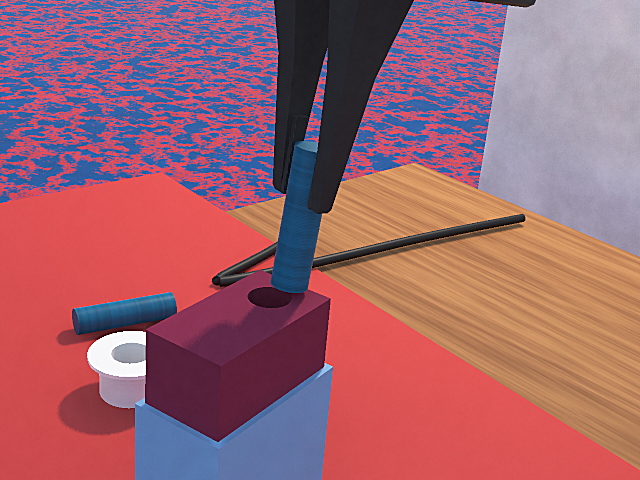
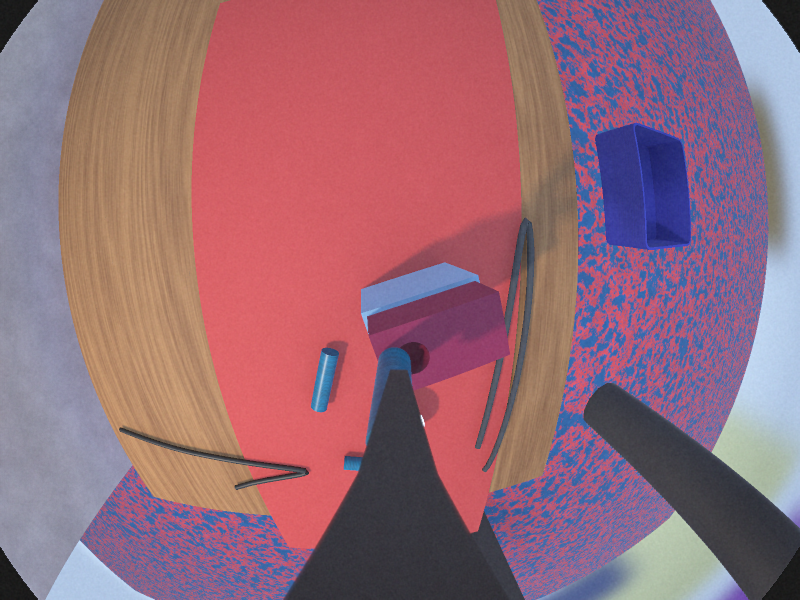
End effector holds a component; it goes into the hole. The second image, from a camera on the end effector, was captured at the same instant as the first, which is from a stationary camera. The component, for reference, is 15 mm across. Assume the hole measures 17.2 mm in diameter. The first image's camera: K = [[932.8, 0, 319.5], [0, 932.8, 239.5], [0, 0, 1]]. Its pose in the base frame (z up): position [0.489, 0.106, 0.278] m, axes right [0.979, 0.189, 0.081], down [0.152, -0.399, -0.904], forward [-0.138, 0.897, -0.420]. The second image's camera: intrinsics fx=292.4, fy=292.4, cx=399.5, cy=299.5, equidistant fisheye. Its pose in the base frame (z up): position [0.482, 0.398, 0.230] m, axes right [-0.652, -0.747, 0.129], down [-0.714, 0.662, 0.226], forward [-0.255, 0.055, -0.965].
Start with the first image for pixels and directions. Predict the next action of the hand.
Swing the component's tail end 5.7 degrees to the left and 4.8 degrees nearer to the camera, pivoting on its leading end. Move the component 0.74 cm to the left and 0.54 cm nearer to the camera. Then slide it straight in.
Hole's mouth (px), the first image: (269, 297)
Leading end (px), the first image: (289, 284)
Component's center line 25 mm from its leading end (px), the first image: (300, 226)
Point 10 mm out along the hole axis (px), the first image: (271, 274)
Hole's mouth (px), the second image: (412, 358)
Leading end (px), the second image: (394, 362)
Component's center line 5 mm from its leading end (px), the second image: (394, 366)
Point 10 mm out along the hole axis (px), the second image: (416, 367)
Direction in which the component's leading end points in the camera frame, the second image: [0.00, -0.23, 0.97]
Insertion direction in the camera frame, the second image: [-0.13, -0.23, 0.97]
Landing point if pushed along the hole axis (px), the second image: (393, 359)
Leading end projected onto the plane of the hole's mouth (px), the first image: (288, 292)
